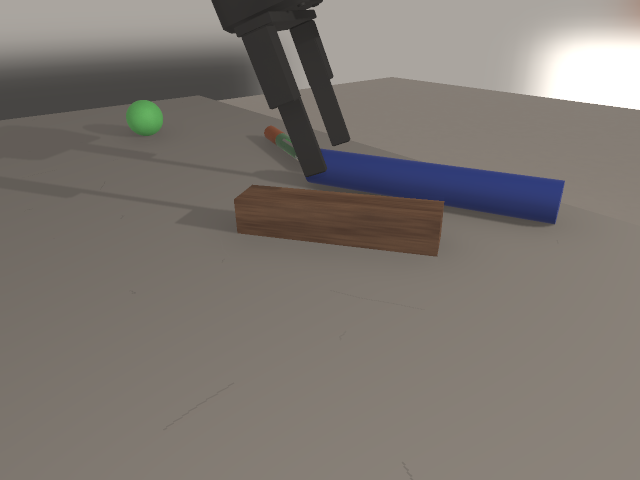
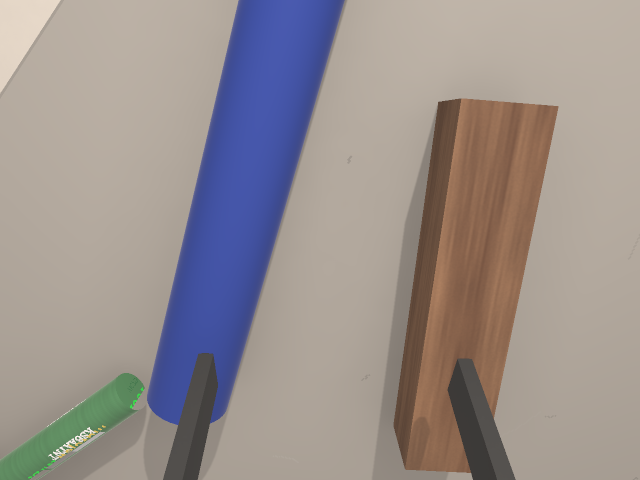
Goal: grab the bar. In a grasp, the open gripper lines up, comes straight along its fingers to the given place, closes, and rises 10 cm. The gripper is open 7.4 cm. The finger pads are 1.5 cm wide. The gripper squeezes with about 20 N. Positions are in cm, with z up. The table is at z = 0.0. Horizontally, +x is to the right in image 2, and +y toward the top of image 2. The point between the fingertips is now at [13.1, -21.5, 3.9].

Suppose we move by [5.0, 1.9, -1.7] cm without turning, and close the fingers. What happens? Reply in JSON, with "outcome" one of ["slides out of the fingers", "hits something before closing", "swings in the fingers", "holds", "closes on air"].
{"outcome": "holds"}
